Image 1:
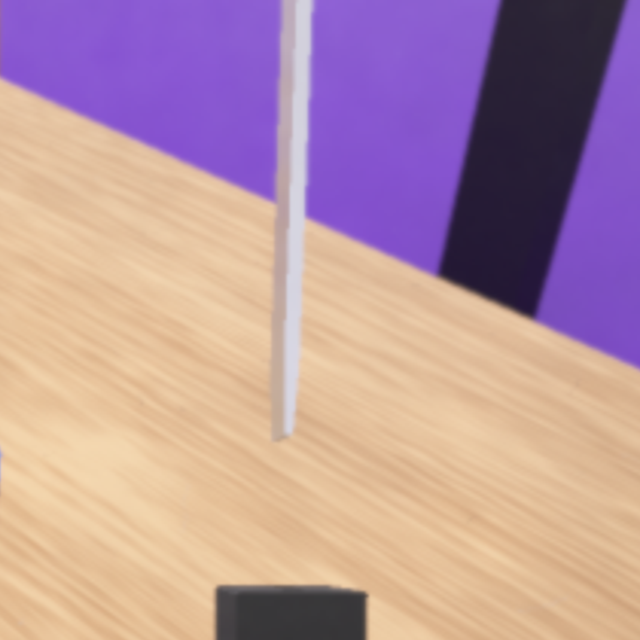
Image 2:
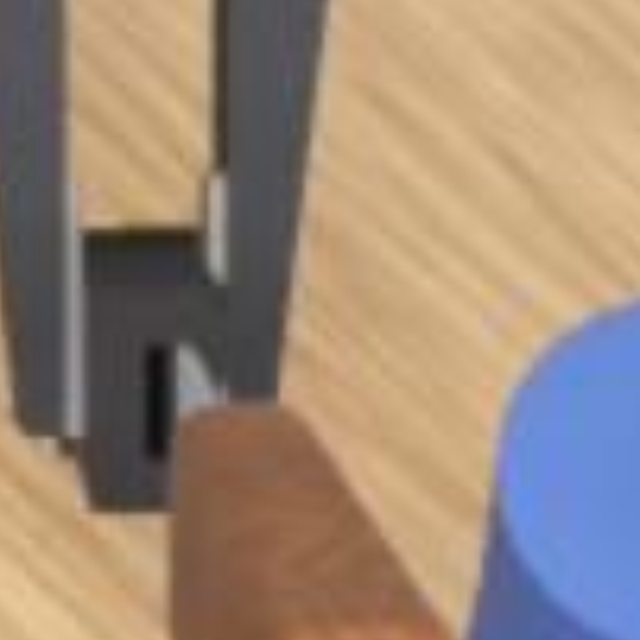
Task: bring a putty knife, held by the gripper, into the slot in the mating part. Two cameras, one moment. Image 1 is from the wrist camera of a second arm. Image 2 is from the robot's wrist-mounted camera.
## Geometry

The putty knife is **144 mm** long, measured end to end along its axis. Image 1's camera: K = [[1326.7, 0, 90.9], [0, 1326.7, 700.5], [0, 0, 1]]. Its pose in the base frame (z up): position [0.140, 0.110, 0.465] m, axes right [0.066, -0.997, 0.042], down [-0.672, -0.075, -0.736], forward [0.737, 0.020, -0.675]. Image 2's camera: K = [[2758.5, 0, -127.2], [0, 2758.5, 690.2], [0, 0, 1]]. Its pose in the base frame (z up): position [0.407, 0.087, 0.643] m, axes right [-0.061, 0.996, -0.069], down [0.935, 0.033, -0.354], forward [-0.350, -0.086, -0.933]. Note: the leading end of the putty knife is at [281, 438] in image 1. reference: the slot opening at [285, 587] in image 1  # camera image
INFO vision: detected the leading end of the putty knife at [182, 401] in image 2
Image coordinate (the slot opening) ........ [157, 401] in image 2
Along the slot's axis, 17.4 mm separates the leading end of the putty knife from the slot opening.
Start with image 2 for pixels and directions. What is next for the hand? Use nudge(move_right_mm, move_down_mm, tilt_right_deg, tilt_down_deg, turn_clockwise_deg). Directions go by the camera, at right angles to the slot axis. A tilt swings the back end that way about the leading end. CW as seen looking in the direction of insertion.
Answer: nudge(-1.1, 2.9, 1, 0, 0)
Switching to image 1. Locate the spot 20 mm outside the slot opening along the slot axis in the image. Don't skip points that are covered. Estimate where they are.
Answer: [288, 418]
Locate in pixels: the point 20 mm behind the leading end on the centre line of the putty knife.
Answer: [287, 261]
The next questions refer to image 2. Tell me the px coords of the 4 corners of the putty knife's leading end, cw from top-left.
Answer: [178, 345], [186, 345], [185, 456], [177, 456]
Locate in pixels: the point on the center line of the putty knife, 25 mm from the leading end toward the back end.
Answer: [200, 444]
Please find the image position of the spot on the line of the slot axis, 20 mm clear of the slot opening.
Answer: [172, 433]
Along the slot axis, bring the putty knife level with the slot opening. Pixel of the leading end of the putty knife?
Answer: [168, 375]
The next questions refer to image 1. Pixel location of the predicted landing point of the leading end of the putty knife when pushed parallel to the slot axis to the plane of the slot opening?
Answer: [279, 588]
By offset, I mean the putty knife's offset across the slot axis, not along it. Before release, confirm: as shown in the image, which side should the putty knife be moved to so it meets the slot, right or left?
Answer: Right
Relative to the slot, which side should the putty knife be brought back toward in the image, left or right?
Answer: Right
